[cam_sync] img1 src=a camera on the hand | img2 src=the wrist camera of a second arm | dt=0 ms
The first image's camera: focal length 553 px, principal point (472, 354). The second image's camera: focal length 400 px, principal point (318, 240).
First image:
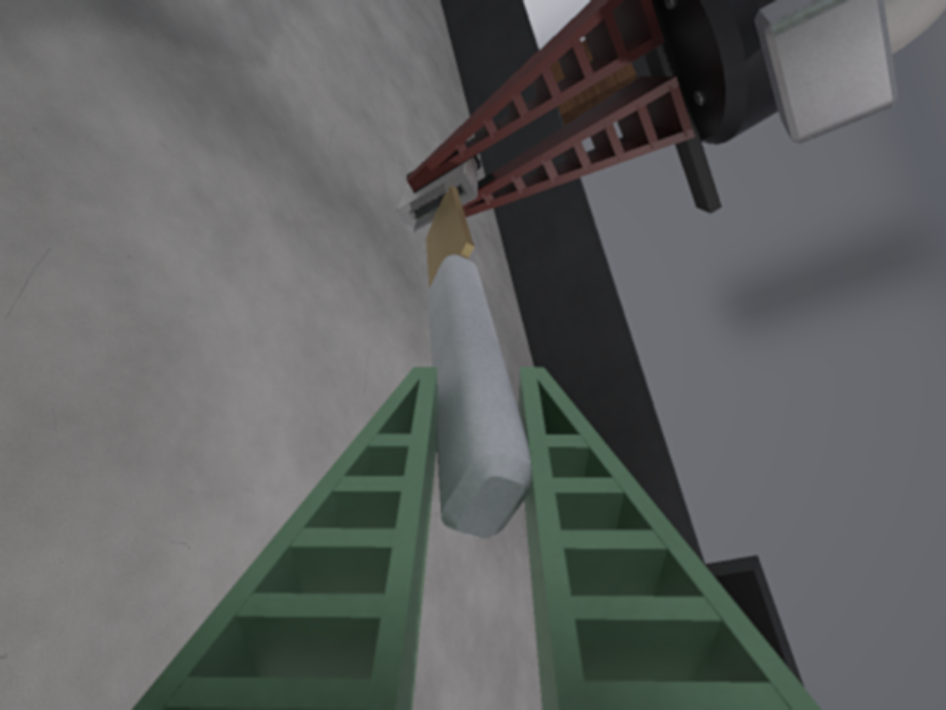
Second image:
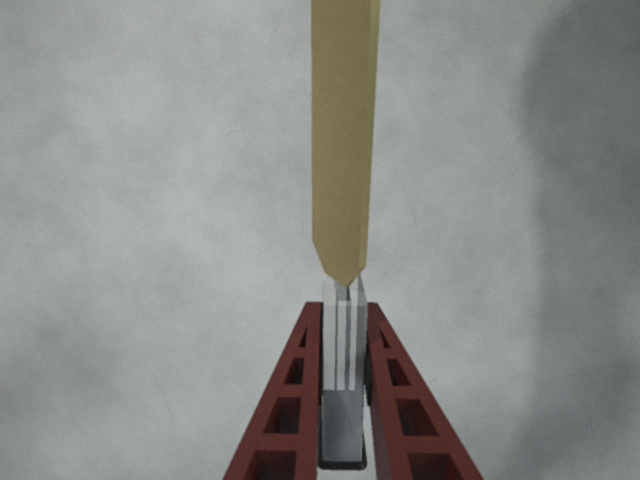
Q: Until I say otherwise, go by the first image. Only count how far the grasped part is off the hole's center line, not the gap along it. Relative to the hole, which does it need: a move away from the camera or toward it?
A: toward
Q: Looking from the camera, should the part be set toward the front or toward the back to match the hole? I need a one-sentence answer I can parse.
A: It should be set toward the front.
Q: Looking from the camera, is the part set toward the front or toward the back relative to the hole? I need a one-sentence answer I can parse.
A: It is set toward the back.
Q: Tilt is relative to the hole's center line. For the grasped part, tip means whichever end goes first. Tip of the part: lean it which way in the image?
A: Right
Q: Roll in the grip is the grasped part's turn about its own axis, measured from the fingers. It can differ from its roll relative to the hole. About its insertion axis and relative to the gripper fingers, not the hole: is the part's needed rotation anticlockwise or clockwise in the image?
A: anticlockwise
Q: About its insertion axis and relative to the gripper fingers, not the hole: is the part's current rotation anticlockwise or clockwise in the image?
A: clockwise
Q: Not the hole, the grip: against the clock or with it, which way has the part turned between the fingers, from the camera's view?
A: with
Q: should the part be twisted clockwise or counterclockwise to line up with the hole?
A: clockwise
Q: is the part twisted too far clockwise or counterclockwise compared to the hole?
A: counterclockwise
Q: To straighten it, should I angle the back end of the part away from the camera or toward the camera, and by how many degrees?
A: Away from the camera, 5 degrees
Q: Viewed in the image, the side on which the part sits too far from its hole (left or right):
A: Right
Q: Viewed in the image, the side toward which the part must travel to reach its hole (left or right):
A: Left
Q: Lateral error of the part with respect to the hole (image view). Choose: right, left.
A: Right
